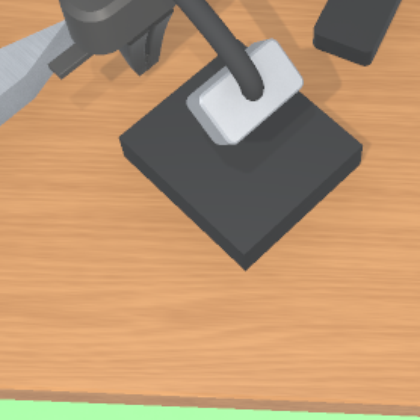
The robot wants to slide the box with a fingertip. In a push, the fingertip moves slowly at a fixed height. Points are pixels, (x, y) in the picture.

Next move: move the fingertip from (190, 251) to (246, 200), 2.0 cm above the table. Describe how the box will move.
It slides, and turns counterclockwise by about 15° (seen from above).
